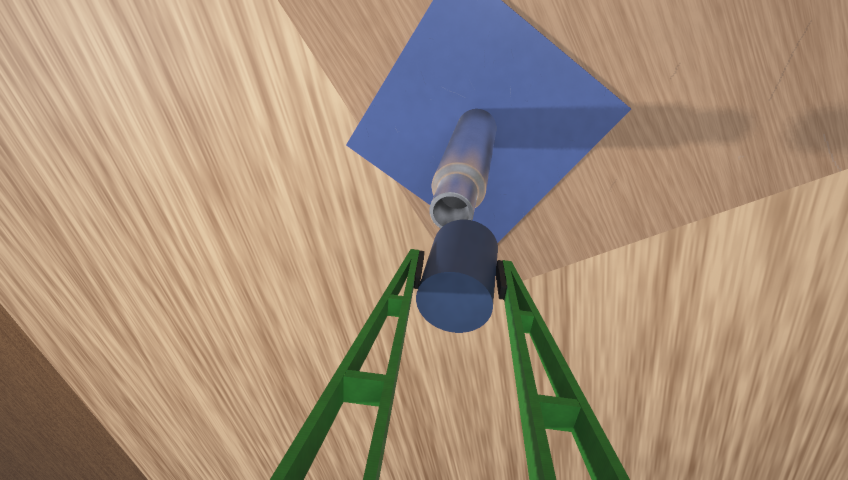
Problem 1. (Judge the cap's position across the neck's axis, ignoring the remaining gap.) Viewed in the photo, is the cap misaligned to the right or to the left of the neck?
Right
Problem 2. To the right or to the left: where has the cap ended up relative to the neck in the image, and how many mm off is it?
To the right, 8.4 mm
